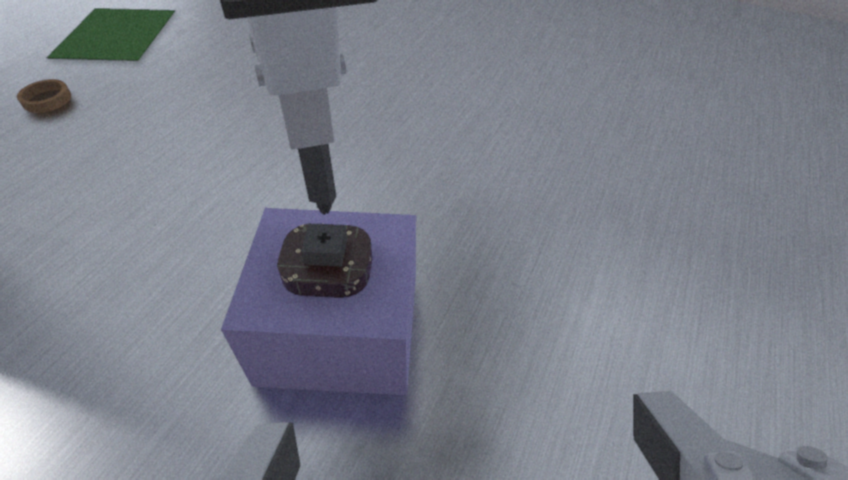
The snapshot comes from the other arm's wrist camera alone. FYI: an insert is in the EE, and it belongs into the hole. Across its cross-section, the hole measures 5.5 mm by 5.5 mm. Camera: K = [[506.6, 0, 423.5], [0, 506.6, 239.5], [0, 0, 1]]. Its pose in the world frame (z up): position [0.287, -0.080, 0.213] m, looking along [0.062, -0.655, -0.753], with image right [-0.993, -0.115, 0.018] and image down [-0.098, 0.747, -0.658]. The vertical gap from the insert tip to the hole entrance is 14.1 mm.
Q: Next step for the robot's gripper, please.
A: Roll the insert 11.0° anticlockwise, as seen from its tail end. Shift the insert 0.002 m to the left and 0.001 m further from the camera. Then slide it straight in.
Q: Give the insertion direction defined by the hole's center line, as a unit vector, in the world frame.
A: [0.00, 0.00, -1.00]
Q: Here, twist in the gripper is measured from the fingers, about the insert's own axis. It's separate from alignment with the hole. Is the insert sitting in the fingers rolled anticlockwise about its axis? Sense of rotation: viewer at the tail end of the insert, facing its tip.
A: no
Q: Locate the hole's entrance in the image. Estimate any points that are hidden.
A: [323, 237]
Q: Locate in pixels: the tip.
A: [325, 212]
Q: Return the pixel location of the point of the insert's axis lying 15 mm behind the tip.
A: [319, 181]
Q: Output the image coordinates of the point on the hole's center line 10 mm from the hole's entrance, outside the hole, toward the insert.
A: [320, 220]
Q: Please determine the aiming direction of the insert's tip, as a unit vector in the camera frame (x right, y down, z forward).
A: [-0.02, 0.66, 0.75]
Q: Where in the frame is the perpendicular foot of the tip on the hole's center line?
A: [318, 212]
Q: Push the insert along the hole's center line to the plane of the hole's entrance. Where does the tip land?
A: [330, 238]
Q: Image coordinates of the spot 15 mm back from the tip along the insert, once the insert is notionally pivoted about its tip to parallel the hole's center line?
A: [319, 181]
